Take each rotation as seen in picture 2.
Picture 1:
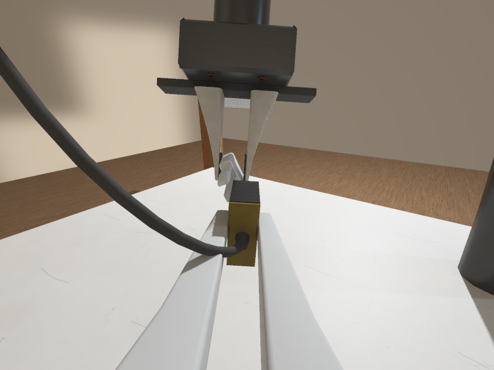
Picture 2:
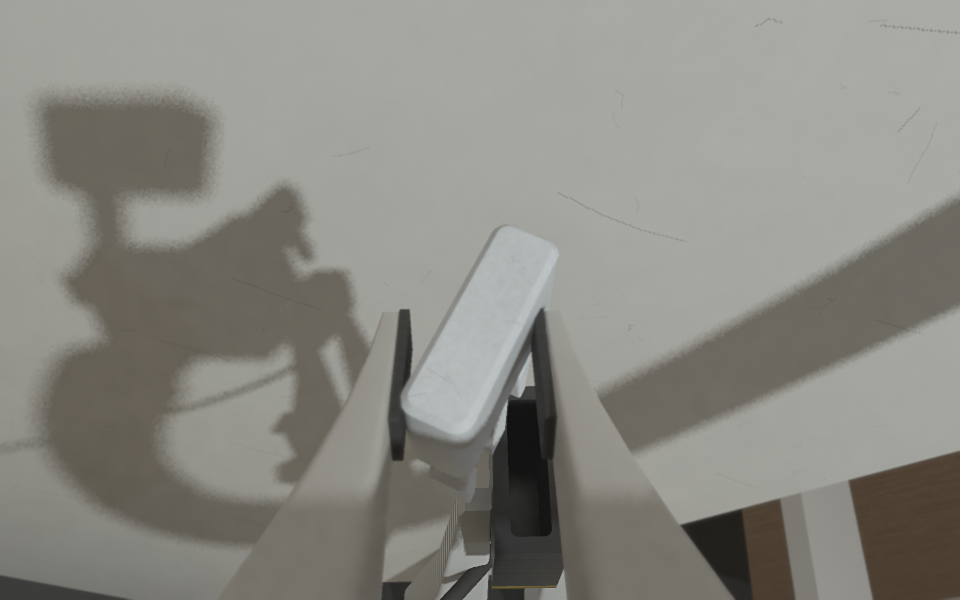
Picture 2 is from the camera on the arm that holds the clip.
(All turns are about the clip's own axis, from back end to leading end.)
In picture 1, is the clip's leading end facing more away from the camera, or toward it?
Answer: toward
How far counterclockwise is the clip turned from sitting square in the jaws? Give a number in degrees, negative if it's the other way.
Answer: -26
